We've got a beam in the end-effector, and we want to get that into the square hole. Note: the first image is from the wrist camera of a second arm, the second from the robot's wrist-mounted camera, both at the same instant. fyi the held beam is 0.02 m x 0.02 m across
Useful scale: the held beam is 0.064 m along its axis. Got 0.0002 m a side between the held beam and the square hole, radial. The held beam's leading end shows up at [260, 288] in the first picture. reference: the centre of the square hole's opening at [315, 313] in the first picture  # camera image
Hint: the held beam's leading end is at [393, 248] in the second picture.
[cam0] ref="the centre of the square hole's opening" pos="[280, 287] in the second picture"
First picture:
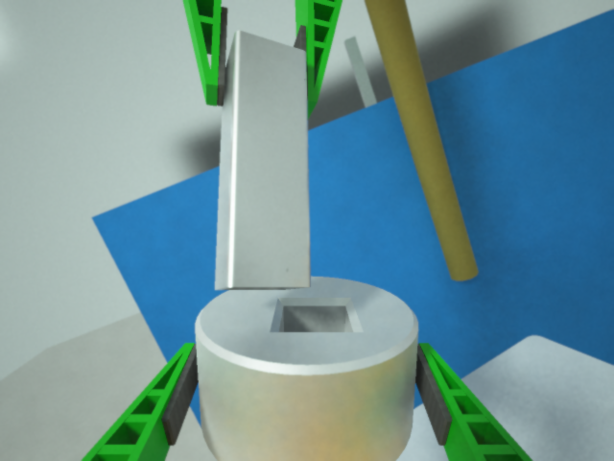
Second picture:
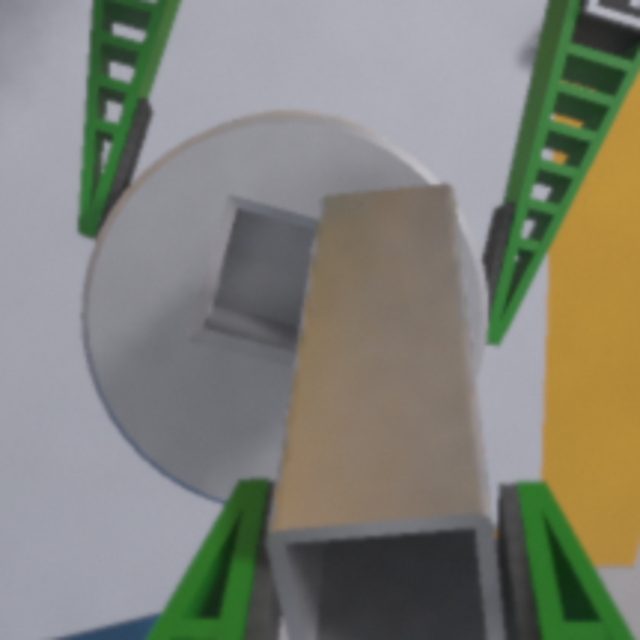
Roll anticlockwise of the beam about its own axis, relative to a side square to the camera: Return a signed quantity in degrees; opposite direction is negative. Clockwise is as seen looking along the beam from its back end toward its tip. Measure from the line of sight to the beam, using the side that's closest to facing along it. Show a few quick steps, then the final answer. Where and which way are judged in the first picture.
Across its tip, its midline runs from [219, 288] to [297, 288]
Square to the camera, that would run from [219, 289] to [299, 288]
So it's rolled about 15° anticlockwise
Final answer: 15
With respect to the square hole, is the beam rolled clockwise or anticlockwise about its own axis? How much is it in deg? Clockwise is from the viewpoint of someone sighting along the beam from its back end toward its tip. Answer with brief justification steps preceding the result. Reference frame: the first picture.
Across its tip, its midline runs from [219, 288] to [297, 288]
Matched to the square hole, that would run from [220, 289] to [300, 288]
So it's rolled about 24° anticlockwise
Final answer: 24 degrees anticlockwise
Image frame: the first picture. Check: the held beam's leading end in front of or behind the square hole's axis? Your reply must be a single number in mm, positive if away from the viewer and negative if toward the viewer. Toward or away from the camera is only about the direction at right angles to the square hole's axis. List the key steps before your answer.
Tip at [260, 288], square hole at [315, 313]
Gap along the axis ≈ 11.9 mm
Pushed straight in, it lands at [261, 332]
Its miss has a component of 18.4 px toward the viewer
Scale that way ≈ 1.6 px/mm
Offset = 18.4 / 1.6 = 11.5 mm
Final answer: -11.5
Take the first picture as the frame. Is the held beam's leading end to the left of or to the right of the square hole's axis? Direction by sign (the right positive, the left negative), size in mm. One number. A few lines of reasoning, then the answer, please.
Tip at [260, 288], square hole at [315, 313]
Gap along the axis ≈ 11.9 mm
Pushed straight in, it lands at [261, 332]
Its miss has a component of 53.7 px to the left
Scale that way ≈ 3.62 px/mm
Offset = 53.7 / 3.62 = 14.8 mm
Final answer: -14.8
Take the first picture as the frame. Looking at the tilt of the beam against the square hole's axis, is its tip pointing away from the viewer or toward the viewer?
toward
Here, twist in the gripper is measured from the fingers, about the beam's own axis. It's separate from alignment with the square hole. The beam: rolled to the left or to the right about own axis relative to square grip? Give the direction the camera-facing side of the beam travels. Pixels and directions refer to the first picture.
right
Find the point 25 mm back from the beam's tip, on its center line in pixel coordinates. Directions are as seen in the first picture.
[261, 193]
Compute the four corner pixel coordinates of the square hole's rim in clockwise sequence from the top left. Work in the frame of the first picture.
[283, 300], [345, 300], [354, 328], [277, 328]
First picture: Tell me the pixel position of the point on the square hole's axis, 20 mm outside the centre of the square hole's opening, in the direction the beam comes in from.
[315, 246]
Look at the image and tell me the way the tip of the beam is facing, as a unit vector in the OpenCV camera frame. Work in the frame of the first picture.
[0.02, 0.98, -0.21]
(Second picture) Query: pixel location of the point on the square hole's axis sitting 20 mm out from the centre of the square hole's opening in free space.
[277, 315]
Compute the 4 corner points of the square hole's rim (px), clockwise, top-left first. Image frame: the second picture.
[236, 209], [359, 243], [324, 363], [201, 331]
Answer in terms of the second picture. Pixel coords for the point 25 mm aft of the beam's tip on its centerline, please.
[392, 347]
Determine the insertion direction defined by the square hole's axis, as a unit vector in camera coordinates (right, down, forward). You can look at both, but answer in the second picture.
[-0.09, -0.07, 0.99]
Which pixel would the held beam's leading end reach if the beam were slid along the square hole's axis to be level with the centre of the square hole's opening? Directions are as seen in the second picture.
[387, 237]
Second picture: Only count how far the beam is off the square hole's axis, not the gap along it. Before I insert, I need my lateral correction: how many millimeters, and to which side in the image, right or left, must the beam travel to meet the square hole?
17.1 mm, left
